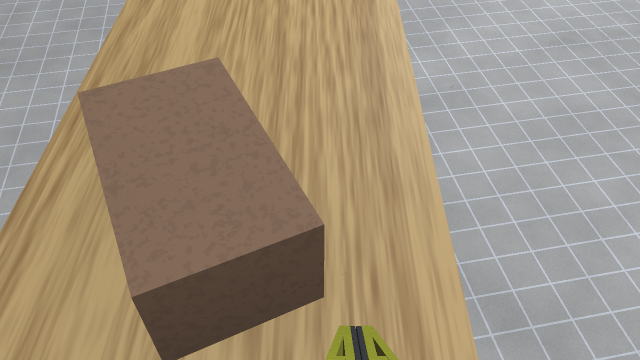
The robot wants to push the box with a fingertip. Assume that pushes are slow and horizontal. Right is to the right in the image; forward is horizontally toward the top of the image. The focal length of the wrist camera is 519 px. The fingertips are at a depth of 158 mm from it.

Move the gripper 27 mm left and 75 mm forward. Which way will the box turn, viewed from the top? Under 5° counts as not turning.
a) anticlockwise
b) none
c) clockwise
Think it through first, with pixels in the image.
The push goes from (355, 347) to (279, 173).
In the image, it goes mostly up.
The center of mass is at (194, 190). Projected to the push's height, it's at (189, 167).
The push's line passes right of the center of mass.
Pushing up, right of the center of mass, turns it counterclockwise.
Answer: a

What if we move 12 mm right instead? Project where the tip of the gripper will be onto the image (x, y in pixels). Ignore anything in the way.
(395, 347)

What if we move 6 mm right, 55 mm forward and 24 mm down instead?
(360, 249)
